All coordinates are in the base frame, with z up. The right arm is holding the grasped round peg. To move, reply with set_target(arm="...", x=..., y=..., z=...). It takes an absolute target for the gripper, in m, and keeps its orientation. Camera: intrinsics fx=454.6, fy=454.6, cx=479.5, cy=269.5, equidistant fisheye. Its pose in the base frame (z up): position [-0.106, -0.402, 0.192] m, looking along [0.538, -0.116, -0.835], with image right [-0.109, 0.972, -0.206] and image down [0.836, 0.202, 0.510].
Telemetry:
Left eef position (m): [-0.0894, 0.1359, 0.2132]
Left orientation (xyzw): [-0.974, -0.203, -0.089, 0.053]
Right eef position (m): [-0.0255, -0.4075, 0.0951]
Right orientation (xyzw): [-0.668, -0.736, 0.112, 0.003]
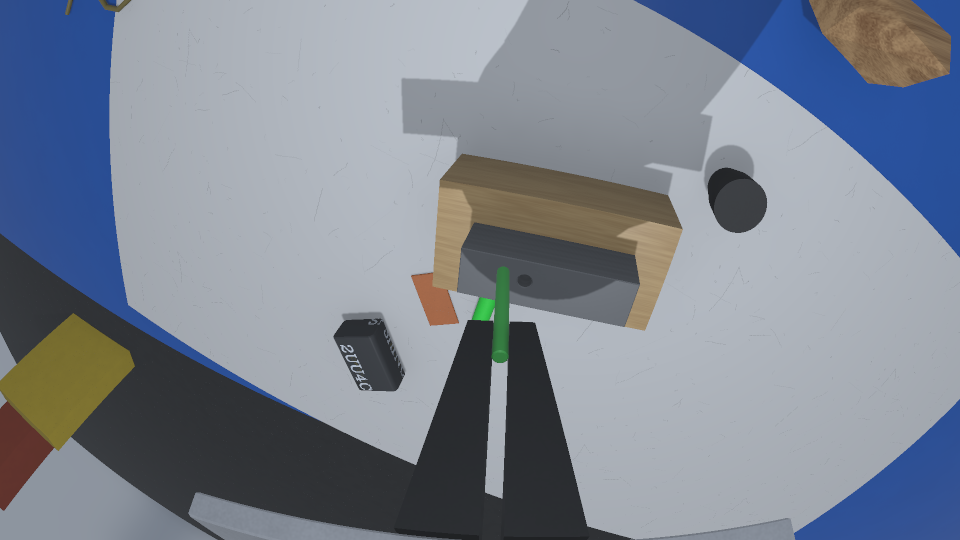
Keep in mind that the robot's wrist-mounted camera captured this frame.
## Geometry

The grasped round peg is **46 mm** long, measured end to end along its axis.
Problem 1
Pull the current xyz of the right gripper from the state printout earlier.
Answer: [-0.0255, -0.4075, 0.0951]

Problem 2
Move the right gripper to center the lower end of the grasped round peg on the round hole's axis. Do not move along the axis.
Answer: set_target(arm="right", x=-0.0201, y=-0.3998, z=0.0951)

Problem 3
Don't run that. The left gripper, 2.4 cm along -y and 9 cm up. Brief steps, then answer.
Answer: Now at [-0.0894, 0.1359, 0.2132]
Move by [0.0000, -0.0240, 0.0900]
x: -0.0894 + 0.0000 = -0.0894
y: 0.1359 - 0.0240 = 0.1119
z: 0.2132 + 0.0900 = 0.3032
So: set_target(arm="left", x=-0.0894, y=0.1119, z=0.3032)
